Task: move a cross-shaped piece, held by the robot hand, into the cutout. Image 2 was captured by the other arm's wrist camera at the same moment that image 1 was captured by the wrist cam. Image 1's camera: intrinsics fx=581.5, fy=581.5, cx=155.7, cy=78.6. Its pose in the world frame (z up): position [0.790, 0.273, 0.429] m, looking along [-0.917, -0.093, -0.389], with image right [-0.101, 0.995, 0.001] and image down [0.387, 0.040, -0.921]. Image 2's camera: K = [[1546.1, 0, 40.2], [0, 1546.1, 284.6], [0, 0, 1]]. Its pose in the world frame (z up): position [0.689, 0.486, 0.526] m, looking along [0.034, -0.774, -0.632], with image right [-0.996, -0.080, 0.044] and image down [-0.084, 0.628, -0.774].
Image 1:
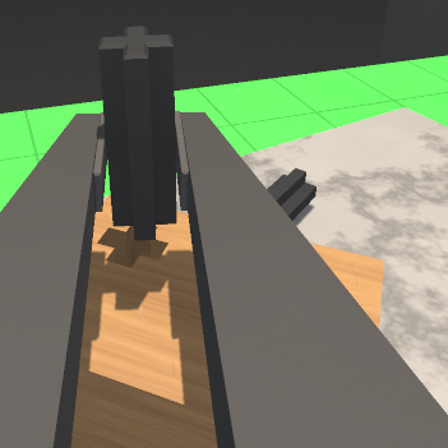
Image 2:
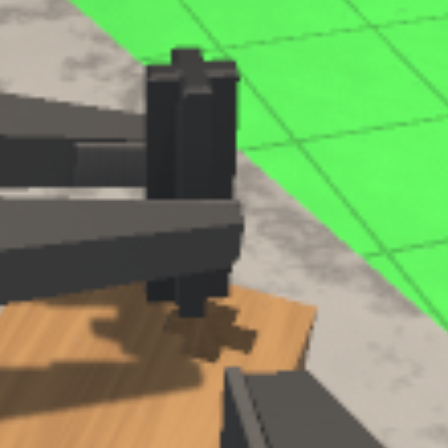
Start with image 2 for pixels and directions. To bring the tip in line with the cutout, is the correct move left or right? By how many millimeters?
right, 5.5 mm

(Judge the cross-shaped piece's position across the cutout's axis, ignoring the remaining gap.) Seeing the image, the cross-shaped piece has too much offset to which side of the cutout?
The left

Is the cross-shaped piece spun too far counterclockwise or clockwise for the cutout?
Counterclockwise

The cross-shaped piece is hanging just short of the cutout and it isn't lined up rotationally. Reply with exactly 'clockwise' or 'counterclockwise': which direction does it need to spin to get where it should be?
clockwise
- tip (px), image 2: (186, 295)
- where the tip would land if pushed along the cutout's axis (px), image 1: (145, 258)
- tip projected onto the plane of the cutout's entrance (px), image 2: (180, 342)

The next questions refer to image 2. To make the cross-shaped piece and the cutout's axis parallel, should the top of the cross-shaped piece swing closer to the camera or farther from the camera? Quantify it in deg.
closer, 0.9°
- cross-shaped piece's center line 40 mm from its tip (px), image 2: (190, 113)

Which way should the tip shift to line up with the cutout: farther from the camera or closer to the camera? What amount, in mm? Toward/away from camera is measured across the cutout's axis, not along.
farther, 4.6 mm

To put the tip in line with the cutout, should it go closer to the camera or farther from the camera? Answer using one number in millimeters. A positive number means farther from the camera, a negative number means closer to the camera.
+4.6
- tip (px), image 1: (145, 220)
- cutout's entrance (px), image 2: (210, 331)

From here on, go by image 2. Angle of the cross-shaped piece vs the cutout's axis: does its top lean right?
no

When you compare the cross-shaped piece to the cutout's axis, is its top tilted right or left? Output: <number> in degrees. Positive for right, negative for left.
-5.1
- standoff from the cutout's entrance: 11.9 mm
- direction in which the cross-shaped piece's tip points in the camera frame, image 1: [0.03, 0.88, 0.46]
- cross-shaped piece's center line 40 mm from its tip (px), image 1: (137, 78)
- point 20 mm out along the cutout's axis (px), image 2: (222, 250)
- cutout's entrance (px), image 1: (132, 243)
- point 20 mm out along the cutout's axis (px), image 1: (131, 179)

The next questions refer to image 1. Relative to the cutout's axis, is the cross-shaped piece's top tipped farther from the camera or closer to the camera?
closer

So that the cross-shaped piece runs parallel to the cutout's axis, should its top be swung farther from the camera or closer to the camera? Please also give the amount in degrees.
farther, 4.7°
